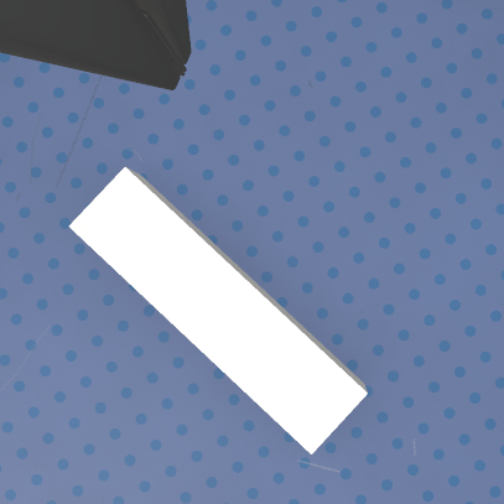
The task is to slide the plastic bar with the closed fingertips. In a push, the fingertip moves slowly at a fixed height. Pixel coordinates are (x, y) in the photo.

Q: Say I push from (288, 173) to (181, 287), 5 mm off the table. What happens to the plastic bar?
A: It slides, and turns counterclockwise by about 25° (seen from above).
